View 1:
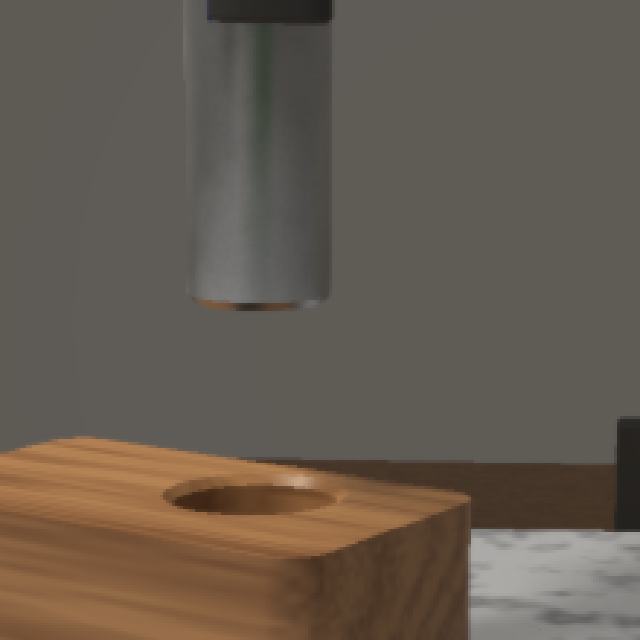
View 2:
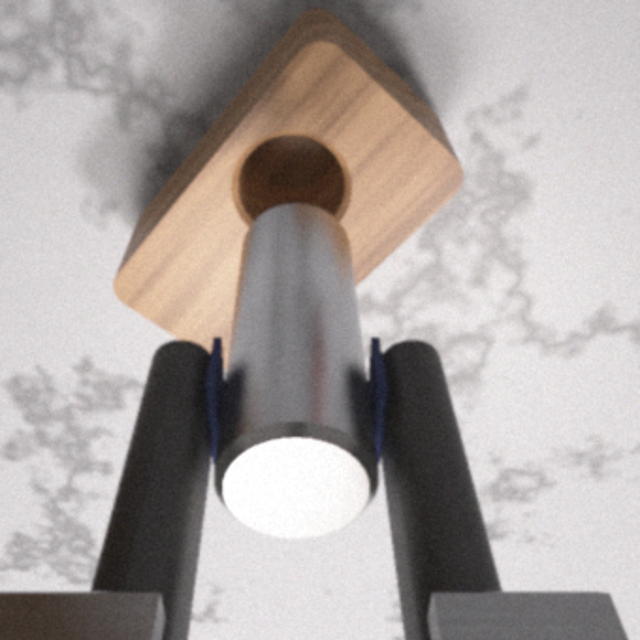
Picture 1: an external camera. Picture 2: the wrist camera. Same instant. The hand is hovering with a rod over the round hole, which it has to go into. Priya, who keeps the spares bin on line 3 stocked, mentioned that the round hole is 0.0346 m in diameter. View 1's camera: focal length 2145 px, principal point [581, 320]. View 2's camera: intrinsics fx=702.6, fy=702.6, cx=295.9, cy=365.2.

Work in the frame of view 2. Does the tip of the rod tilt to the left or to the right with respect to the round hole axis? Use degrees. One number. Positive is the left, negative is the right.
0

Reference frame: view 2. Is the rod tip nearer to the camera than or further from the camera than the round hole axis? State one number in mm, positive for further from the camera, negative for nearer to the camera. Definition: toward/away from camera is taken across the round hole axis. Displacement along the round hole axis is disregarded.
-0.7

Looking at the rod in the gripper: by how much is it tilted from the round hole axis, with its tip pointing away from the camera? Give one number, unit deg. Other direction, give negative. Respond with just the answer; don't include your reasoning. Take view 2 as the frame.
0
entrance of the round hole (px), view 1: [255, 493]
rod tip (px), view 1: [259, 302]
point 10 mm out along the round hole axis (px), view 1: [255, 446]
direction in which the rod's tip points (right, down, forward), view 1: [-0.02, 0.99, 0.14]
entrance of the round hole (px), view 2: [291, 190]
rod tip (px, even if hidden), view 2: [296, 250]
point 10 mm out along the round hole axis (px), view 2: [291, 204]
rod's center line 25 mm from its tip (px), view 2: [296, 300]
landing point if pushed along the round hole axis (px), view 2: [296, 188]
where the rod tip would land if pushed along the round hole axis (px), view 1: [259, 495]
